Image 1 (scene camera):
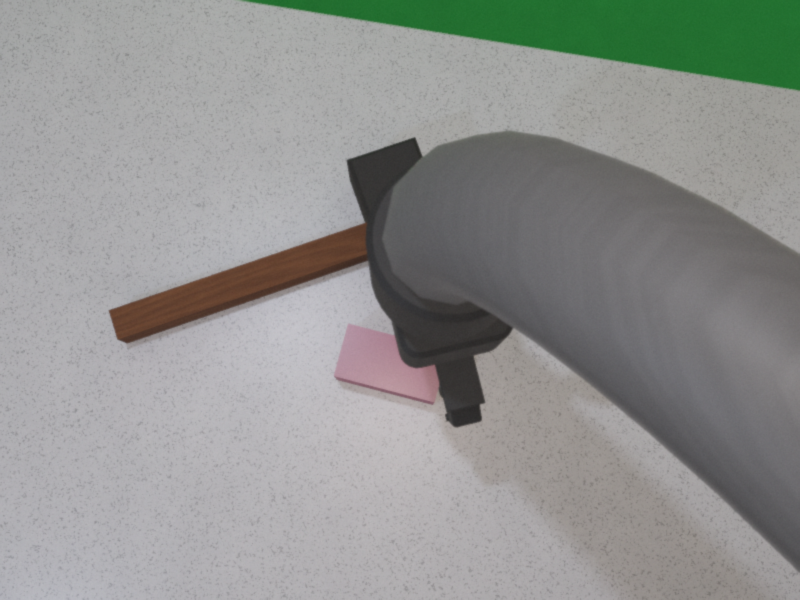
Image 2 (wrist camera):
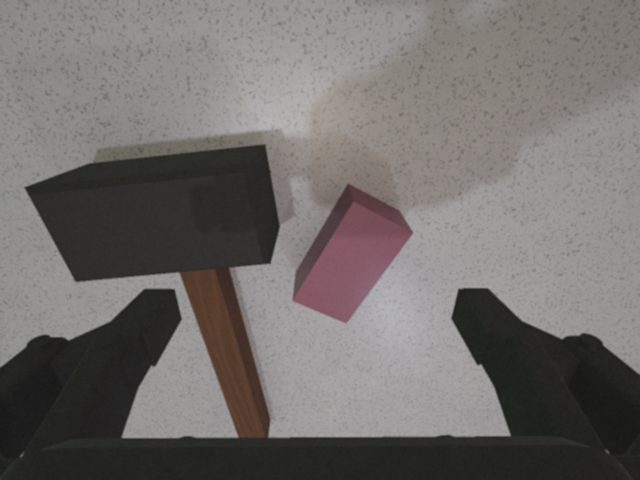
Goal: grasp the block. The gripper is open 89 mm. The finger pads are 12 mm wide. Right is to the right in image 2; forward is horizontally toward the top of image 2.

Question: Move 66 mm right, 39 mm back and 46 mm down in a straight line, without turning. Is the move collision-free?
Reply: Yes
